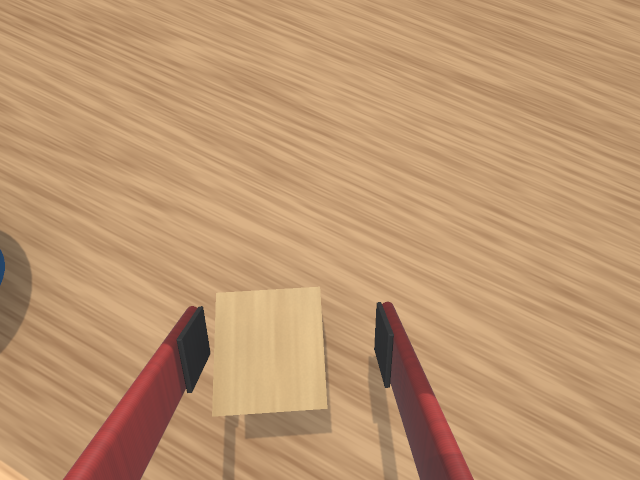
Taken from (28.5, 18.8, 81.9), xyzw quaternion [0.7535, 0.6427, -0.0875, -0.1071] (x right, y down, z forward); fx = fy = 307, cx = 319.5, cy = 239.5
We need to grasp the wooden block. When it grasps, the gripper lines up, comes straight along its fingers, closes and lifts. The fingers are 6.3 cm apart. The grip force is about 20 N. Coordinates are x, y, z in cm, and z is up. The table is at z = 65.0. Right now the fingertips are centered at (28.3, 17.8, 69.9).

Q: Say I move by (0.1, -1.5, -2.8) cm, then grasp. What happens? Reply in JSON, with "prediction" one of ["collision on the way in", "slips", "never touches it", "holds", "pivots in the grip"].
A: {"prediction": "holds"}

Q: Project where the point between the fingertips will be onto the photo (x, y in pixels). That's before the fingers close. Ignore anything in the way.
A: (264, 336)

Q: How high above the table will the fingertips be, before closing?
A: 2.1 cm
